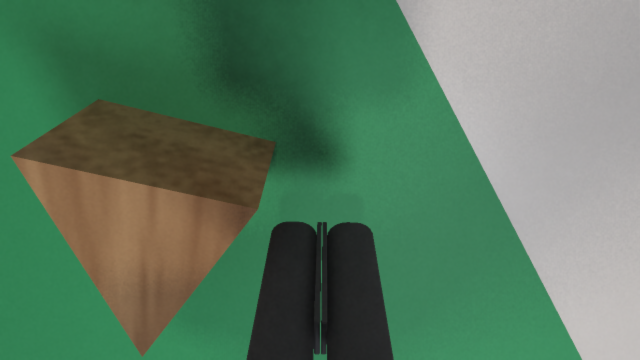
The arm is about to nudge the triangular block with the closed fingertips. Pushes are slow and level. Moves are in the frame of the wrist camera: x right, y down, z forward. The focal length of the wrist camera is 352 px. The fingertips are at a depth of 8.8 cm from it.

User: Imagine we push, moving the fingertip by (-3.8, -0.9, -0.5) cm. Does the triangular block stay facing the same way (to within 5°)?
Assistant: No

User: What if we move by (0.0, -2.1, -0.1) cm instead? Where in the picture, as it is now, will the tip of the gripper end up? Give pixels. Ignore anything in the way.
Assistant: (322, 153)

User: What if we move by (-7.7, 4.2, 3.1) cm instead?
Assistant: (92, 345)

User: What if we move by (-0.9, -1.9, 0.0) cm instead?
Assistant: (287, 160)

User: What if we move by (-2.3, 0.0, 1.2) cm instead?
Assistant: (241, 229)

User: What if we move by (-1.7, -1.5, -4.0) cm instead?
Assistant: (194, 174)
